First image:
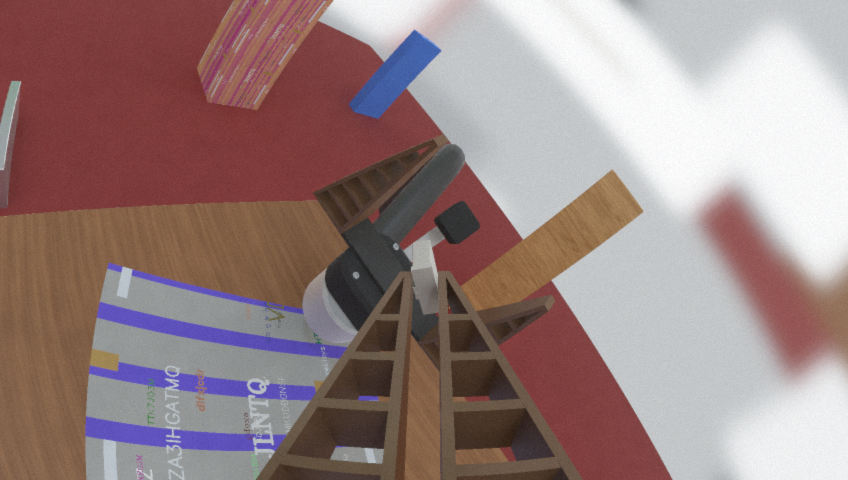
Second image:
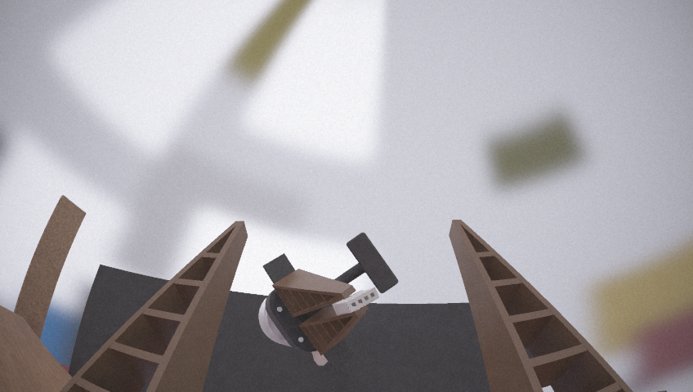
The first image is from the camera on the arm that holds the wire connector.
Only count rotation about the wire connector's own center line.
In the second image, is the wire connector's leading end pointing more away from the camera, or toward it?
Toward
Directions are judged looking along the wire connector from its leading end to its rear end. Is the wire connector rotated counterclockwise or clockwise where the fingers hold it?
Clockwise
